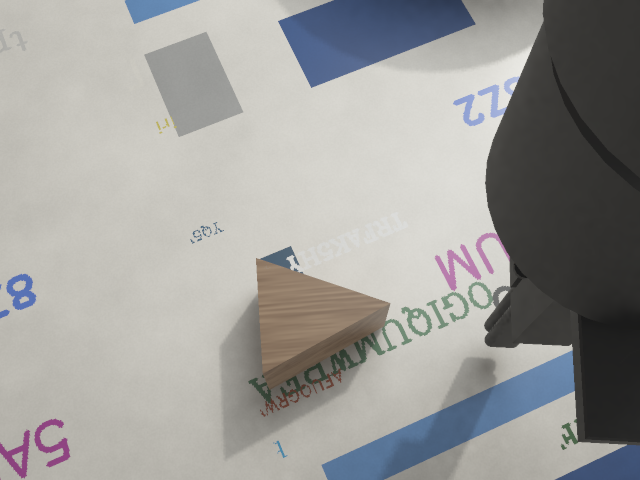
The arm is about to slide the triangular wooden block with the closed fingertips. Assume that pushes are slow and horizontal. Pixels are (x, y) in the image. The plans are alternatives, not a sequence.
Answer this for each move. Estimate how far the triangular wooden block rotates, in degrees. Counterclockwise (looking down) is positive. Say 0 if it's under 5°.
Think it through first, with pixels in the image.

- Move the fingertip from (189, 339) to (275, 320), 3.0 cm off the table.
Center of mass: (304, 322)
The line of the push goes through the center of mass.
That leaves almost no lever to turn it.
Answer: 0

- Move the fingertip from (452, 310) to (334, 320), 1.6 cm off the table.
Center of mass: (304, 322)
The line of the push goes through the center of mass.
That leaves almost no lever to turn it.
Answer: 0
